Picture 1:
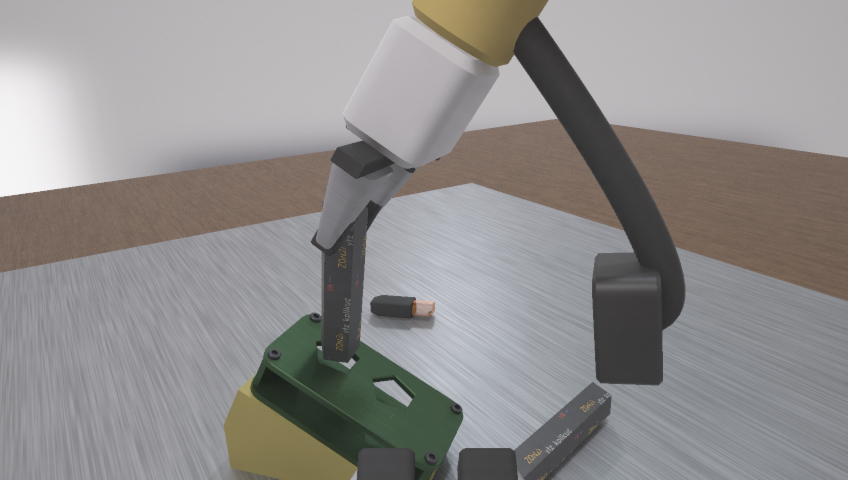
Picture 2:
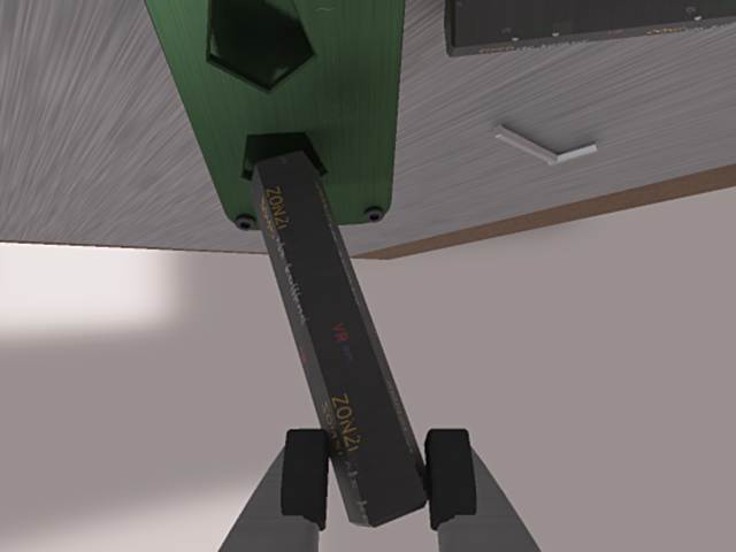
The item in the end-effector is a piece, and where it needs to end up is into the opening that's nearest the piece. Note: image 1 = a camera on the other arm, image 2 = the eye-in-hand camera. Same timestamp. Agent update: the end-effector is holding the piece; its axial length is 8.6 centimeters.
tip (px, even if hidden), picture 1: (339, 350)
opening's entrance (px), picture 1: (336, 354)
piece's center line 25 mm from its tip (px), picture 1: (340, 314)
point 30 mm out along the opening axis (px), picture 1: (359, 309)
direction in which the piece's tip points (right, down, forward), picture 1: [-0.10, 0.79, 0.61]
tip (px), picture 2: (281, 171)
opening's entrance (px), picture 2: (282, 164)
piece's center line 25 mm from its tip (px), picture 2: (309, 254)
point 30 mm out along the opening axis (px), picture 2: (280, 252)
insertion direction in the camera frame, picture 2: [-0.09, -0.83, 0.56]
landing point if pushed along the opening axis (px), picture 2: (282, 164)
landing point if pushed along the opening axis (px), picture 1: (336, 354)
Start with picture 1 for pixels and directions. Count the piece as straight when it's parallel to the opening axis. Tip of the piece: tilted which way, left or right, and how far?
16° to the right
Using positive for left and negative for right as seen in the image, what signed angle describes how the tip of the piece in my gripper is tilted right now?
-16°
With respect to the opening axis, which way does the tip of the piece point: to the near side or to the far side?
far side
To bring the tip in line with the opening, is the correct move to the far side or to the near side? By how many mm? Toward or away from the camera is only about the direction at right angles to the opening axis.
near side, 0.2 mm
